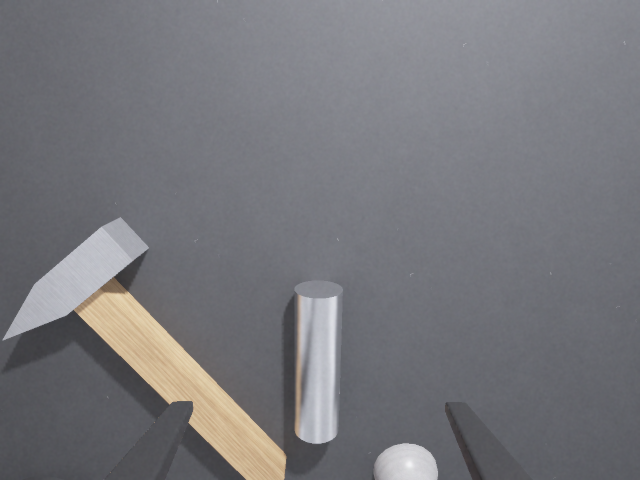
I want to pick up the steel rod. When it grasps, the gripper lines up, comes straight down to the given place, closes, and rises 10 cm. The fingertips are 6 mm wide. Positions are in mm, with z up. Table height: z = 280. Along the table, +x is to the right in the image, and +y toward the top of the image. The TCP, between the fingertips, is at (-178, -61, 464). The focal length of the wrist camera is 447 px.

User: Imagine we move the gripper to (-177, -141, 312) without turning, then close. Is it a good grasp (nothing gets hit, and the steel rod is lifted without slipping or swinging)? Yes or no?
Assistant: No
